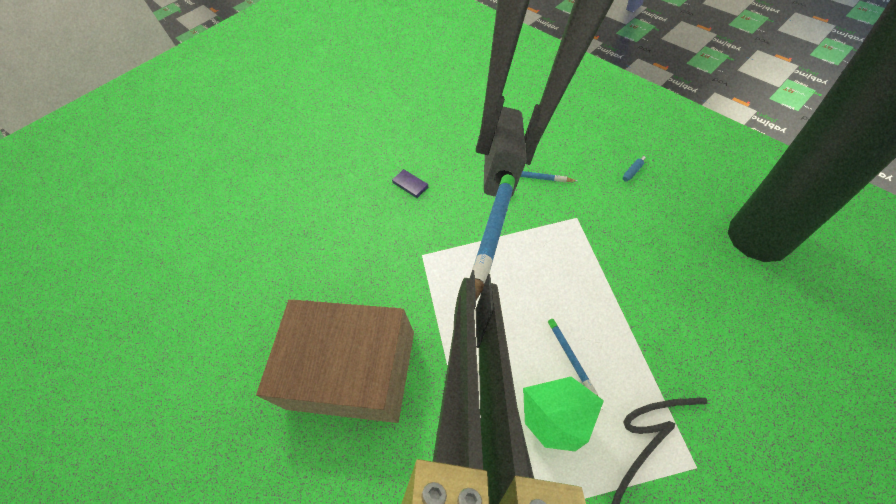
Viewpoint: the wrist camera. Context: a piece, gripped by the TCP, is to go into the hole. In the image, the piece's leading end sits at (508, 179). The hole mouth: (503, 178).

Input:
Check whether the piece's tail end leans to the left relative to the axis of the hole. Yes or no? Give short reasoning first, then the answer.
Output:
Leading end at (508, 179)
50 mm back along its center line: (493, 228)
If it were straight, that would be at (510, 234)
The difference has a component of 16.4 px to the left
At about 1.95 px/mm, that's 16.4 / 1.95 = 8.4 mm
Its tail end leans asin(8.4 / 50) = 10° that way, so its leading end points to the right
Final answer: yes
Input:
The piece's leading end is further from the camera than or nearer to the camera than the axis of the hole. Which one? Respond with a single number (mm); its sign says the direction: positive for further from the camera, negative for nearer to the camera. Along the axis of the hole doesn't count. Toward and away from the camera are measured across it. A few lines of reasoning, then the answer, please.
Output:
Leading end at (508, 179), hole at (503, 178)
Gap along the axis ≈ 10.6 mm
Pushed straight in, it lands at (508, 170)
Its miss has a component of 8.0 px nearer to the camera
Scale that way ≈ 1.36 px/mm
Offset = 8.0 / 1.36 = 5.9 mm
Final answer: -5.9
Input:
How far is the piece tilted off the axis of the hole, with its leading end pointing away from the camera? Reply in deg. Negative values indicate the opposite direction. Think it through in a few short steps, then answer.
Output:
Leading end at (508, 179)
50 mm back along its center line: (493, 228)
If it were straight, that would be at (510, 234)
The difference has a component of 6.0 px nearer to the camera
At about 1.47 px/mm, that's 6.0 / 1.47 = 4.1 mm
Its tail end leans asin(4.1 / 50) = 5° that way, so its leading end points further from the camera
Final answer: 5
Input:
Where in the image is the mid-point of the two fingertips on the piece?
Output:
(474, 290)
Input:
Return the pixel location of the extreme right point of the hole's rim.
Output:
(513, 177)
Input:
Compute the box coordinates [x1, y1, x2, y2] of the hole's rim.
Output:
[494, 170, 513, 185]
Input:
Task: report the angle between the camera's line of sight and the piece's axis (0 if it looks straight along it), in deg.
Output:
31 degrees
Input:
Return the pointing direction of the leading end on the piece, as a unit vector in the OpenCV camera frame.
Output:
[0.25, -0.63, 0.73]
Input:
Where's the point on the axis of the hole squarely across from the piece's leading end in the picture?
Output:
(504, 188)
